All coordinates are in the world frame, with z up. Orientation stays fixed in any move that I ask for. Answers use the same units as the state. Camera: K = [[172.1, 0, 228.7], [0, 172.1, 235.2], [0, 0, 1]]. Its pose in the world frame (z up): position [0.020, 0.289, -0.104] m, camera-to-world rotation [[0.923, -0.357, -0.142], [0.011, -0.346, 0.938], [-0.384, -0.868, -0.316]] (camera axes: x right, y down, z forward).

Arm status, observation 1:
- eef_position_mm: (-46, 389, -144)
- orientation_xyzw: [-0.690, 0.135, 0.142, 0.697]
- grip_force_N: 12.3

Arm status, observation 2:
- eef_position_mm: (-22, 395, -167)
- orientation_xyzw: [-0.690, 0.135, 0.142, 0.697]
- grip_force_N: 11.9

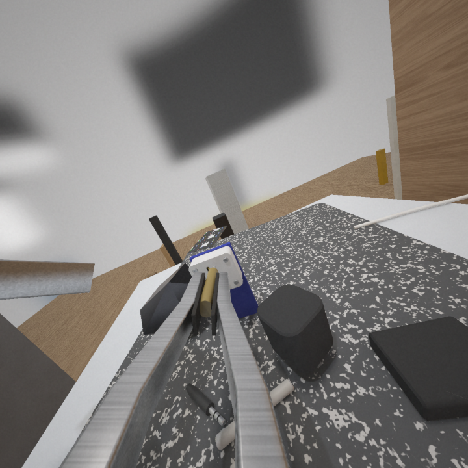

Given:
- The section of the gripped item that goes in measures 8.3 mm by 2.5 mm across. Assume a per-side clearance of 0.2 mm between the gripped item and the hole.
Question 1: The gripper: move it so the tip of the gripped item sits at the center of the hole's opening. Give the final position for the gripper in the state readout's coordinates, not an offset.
(-29, 401, -170)
